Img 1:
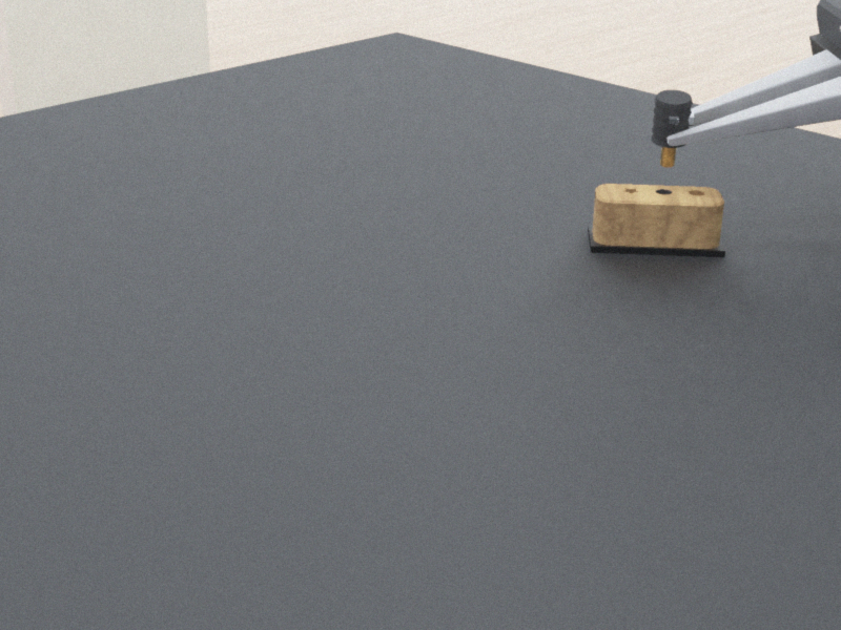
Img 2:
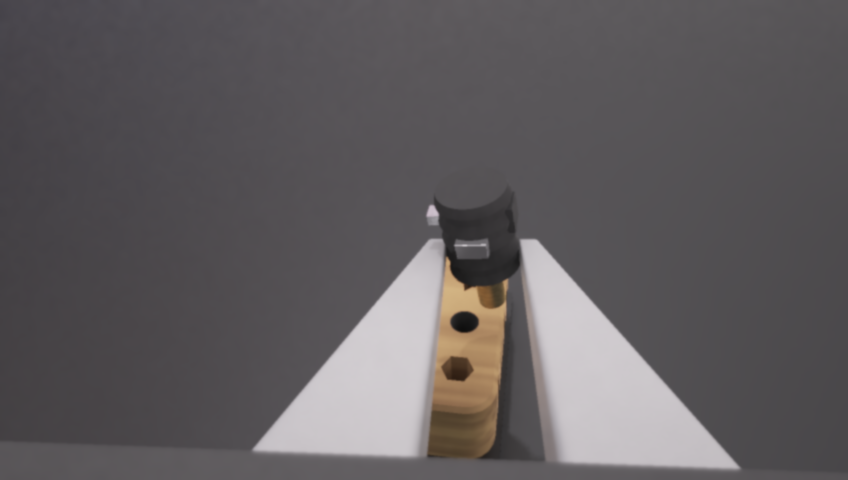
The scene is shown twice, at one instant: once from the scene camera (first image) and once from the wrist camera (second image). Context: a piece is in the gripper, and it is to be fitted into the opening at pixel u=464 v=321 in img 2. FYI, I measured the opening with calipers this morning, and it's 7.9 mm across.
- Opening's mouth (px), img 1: [663, 191]
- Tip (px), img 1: [667, 164]
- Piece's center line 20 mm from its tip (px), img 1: [670, 128]
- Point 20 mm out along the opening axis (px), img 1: [667, 153]
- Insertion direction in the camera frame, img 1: [-0.01, 0.91, 0.42]
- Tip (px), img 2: [492, 299]
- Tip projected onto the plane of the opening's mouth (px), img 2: [491, 328]
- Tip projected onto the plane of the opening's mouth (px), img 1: [665, 186]

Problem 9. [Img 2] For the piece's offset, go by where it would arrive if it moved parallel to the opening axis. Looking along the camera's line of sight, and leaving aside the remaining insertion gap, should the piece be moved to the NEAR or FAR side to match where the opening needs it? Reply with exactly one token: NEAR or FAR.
FAR

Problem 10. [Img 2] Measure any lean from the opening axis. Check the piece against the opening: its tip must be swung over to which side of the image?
Left

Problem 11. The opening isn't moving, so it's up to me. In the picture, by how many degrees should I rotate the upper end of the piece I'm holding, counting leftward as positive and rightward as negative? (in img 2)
-9°

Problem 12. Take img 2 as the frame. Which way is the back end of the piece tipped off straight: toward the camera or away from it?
The back end is tipped away from the camera.

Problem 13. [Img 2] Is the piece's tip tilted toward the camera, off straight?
Yes.

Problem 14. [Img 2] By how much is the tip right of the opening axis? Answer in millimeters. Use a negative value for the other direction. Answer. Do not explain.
7.7

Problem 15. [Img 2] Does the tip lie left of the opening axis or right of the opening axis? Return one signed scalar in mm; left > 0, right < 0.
-7.7
